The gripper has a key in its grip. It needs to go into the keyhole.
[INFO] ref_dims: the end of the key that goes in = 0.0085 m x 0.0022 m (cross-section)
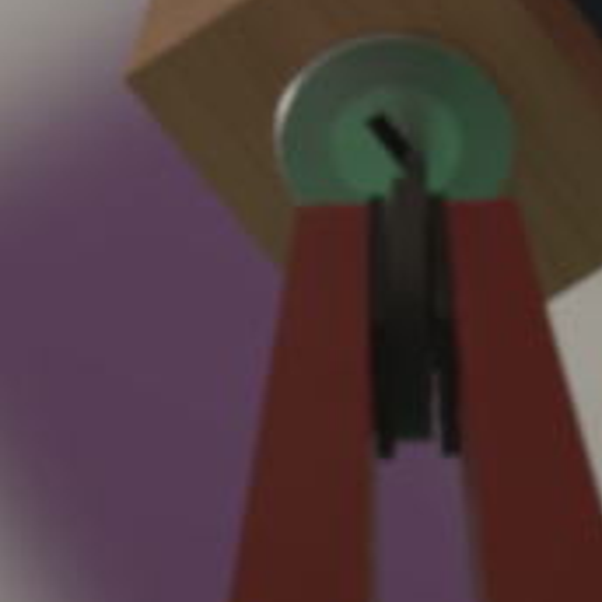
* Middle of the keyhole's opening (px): x=395, y=145
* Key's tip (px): x=417, y=164
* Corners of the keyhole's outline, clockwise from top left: x=363, y=121, x=382, y=109, x=427, y=168, x=409, y=179
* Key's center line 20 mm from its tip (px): x=415, y=229
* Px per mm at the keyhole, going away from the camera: 8.0
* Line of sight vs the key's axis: 20°
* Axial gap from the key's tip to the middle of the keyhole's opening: 0.03 cm
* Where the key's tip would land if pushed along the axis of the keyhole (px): x=417, y=163

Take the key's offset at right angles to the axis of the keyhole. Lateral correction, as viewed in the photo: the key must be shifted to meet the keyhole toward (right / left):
Left

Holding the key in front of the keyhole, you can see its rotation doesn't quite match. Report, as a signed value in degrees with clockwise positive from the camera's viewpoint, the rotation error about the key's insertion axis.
+33 degrees

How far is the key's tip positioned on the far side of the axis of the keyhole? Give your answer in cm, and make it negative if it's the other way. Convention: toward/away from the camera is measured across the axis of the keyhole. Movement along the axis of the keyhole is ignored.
0.23

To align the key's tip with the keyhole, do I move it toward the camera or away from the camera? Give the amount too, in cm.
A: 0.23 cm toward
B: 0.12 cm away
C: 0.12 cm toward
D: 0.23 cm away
A

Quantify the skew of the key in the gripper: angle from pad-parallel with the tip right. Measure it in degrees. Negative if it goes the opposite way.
2

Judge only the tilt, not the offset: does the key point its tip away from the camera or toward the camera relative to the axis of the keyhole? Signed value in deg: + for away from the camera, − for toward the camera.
7
